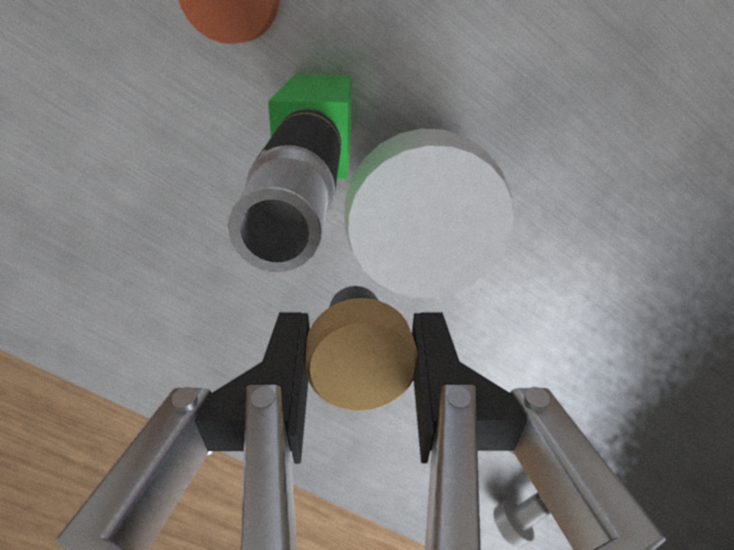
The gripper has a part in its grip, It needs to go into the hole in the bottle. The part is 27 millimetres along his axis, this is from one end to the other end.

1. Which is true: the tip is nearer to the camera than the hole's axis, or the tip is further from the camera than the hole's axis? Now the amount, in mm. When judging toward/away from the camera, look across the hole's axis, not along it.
further, 13.5 mm

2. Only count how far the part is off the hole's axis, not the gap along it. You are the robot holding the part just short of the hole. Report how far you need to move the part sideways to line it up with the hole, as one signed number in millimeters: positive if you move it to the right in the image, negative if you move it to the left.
-24.1 mm

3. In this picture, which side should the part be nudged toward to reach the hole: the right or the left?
It should be nudged toward the left.

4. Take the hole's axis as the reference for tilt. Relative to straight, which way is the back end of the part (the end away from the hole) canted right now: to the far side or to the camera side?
Camera side

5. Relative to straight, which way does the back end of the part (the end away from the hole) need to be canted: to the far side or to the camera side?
Far side

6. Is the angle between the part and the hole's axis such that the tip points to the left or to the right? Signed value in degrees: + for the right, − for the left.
-4

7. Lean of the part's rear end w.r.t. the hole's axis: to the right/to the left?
right

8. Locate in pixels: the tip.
(354, 308)

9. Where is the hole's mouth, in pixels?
(274, 232)

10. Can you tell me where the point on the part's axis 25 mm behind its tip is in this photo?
(362, 363)

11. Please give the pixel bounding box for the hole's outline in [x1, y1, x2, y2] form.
[240, 199, 309, 262]

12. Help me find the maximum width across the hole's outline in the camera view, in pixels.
70 px

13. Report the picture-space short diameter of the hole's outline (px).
62 px

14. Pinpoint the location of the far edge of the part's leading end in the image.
(350, 329)

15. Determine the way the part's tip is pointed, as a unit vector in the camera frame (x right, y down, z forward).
[-0.08, -0.40, 0.91]

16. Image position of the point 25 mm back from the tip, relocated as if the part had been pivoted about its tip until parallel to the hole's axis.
(353, 369)

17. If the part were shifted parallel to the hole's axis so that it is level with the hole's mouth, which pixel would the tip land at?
(354, 290)

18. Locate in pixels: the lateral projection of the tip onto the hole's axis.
(269, 246)
